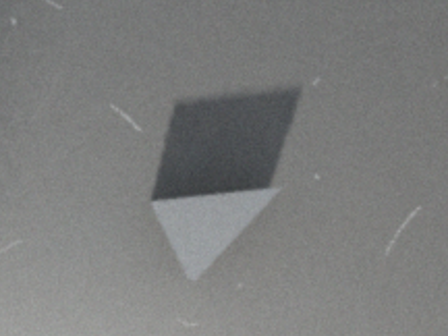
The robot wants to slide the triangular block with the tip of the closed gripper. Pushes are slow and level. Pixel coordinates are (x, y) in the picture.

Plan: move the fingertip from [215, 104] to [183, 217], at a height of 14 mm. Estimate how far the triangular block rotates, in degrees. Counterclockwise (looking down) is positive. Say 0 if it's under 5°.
27

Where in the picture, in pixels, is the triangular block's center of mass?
[205, 223]
